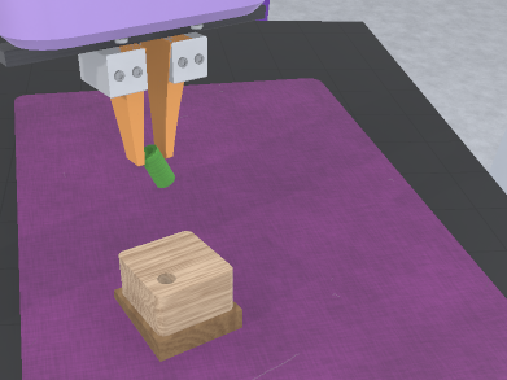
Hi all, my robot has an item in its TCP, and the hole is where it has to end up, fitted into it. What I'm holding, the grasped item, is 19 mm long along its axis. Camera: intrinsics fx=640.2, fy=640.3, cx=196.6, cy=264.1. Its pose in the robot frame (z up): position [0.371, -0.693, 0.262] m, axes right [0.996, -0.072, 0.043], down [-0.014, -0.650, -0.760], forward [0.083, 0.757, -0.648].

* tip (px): (165, 180)
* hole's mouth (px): (166, 278)
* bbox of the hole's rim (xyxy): [157, 273, 176, 284]
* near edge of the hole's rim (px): (166, 284)
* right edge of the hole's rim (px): (176, 278)
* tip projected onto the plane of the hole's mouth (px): (171, 279)

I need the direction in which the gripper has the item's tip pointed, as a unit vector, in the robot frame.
[0.44, 0.12, -0.89]

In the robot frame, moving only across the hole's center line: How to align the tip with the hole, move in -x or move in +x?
-x

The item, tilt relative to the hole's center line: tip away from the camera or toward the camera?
away

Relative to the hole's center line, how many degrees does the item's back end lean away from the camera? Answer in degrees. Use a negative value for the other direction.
-14

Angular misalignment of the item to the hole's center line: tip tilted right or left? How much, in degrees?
right, 23°

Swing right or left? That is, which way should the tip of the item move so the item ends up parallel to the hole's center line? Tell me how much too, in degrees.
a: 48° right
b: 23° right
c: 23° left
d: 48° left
c

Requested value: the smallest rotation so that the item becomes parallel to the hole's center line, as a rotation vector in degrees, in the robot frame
[-13, 23, -3]
